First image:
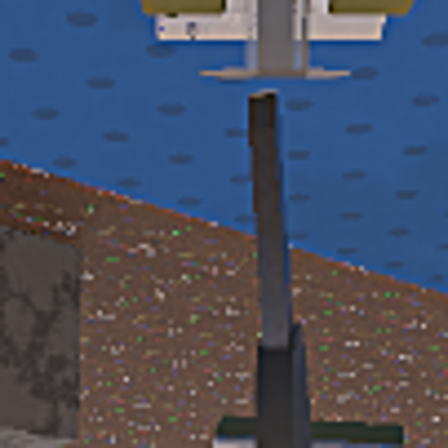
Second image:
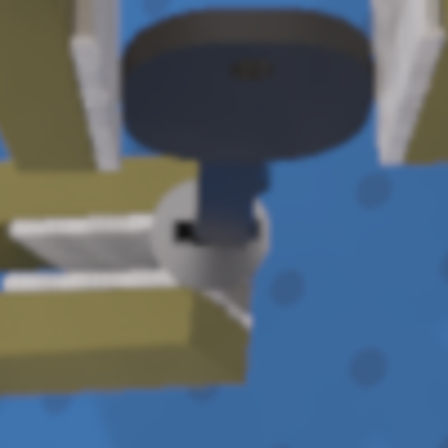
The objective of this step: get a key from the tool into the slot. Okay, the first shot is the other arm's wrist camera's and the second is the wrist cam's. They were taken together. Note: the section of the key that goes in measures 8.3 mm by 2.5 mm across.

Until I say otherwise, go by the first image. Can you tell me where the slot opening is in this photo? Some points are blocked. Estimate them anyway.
[275, 72]

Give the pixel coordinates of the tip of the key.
[263, 93]

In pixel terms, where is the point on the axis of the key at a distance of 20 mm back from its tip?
[276, 296]

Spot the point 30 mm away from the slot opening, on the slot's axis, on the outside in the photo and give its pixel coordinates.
[273, 383]

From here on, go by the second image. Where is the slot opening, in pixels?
[210, 234]

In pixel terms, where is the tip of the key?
[228, 238]

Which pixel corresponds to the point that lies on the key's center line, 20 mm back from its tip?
[237, 164]

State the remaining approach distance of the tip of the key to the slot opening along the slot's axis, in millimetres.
2 mm

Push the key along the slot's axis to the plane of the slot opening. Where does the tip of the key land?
[228, 244]

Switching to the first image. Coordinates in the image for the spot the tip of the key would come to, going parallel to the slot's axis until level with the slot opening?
[263, 71]

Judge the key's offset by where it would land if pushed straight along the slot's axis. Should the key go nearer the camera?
Yes

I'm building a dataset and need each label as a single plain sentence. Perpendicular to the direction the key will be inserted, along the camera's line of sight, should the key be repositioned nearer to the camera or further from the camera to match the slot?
It should be repositioned nearer to the camera.

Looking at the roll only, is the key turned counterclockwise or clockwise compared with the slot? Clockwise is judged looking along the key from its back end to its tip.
counterclockwise
